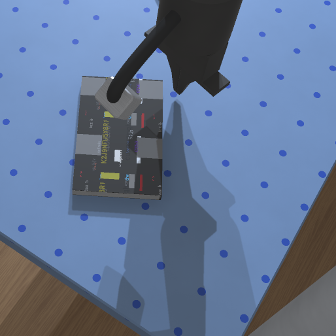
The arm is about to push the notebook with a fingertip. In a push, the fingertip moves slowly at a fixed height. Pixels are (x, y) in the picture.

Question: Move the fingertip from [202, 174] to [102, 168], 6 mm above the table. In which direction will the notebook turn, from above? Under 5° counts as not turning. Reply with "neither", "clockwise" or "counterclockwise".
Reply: clockwise

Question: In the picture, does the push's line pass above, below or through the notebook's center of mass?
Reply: Below it

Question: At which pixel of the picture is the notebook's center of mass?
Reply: [119, 135]

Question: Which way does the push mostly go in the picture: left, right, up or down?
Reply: left
